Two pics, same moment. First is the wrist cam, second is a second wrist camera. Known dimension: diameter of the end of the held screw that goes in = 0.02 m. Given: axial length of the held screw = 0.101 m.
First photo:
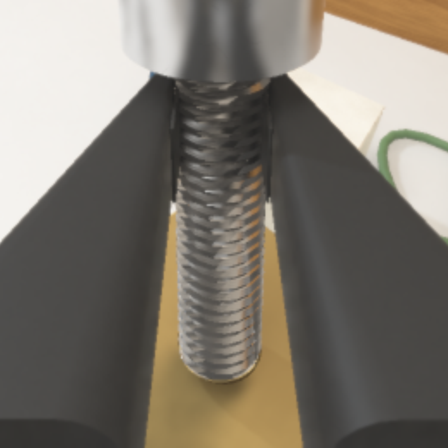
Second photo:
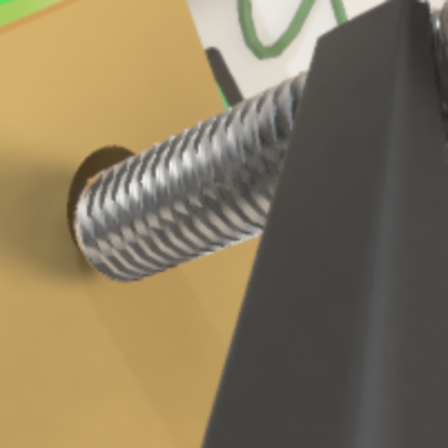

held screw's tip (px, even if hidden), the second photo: [119, 225]
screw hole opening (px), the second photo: [113, 205]
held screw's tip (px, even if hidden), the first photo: [219, 348]
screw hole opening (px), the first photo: [220, 341]
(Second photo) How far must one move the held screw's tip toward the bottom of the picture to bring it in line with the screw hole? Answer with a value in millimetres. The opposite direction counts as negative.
-3.4
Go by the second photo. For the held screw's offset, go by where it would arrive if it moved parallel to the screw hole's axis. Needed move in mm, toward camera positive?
-2.1 mm
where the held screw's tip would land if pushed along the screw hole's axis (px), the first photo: [217, 356]
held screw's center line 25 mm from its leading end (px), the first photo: [220, 267]
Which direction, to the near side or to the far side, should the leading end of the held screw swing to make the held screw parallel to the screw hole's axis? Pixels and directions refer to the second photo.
near side
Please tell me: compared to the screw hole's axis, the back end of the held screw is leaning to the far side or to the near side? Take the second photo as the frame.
near side
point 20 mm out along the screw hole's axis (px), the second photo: [199, 197]
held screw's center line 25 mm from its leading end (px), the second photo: [219, 182]
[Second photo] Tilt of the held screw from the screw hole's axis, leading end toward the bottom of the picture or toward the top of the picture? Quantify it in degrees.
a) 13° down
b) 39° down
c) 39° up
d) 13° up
a
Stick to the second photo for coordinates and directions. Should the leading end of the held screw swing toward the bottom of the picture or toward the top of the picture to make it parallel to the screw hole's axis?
up
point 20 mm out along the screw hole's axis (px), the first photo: [234, 292]
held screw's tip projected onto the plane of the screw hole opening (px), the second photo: [105, 226]
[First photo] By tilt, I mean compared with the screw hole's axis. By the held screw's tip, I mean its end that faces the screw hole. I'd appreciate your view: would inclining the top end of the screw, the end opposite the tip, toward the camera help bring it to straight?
Yes
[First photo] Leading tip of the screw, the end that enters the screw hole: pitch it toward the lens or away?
Away
